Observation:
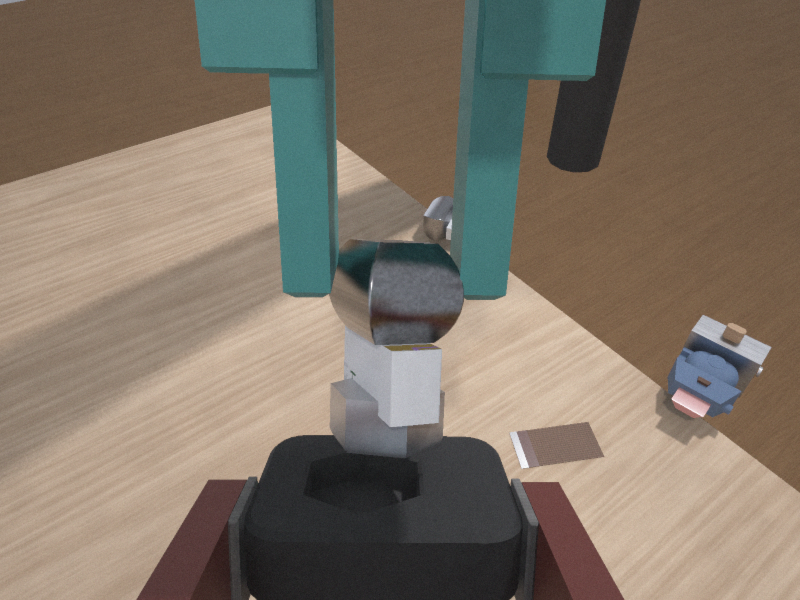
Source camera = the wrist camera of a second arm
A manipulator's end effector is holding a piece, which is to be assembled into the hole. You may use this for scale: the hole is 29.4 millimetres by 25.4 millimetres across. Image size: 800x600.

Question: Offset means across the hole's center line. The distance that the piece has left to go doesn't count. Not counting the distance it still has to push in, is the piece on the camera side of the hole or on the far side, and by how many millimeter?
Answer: On the far side, 3 mm.
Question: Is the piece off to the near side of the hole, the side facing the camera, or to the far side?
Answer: far
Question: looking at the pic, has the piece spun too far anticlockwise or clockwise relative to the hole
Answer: anticlockwise
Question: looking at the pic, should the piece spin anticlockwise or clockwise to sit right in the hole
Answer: clockwise
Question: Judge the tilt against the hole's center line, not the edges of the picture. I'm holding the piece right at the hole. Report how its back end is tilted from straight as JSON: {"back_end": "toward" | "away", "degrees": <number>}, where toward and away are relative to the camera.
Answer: {"back_end": "away", "degrees": 7}
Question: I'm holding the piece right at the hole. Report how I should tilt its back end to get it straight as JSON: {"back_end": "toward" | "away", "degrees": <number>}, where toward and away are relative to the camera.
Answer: {"back_end": "toward", "degrees": 7}
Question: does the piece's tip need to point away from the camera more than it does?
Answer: yes
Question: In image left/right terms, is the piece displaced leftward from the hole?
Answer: No
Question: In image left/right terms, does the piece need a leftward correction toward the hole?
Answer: Yes
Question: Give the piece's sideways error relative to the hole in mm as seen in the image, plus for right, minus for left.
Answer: +5 mm
